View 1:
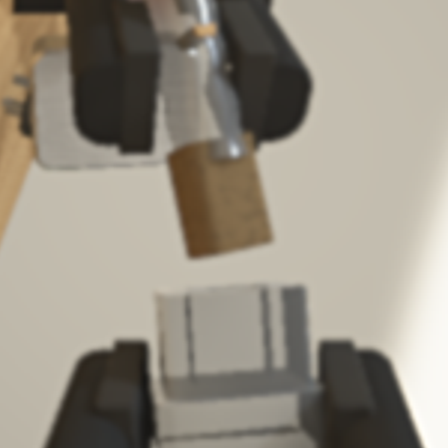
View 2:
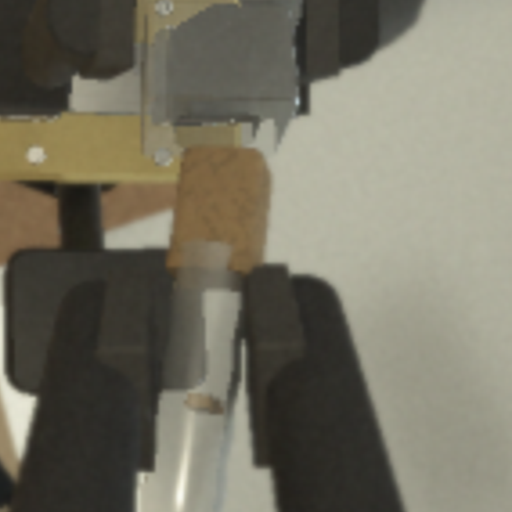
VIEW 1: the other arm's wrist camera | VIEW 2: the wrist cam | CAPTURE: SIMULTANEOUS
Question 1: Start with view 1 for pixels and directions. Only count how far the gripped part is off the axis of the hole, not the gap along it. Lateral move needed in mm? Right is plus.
-1.1 mm
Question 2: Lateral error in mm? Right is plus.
1.1 mm
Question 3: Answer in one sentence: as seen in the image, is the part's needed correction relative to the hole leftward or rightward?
Its needed correction is leftward.
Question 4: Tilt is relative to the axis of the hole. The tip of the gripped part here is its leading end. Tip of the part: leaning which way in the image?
Right
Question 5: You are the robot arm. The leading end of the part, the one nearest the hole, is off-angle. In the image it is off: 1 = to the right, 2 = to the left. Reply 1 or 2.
1
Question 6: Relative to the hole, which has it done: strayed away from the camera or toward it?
away
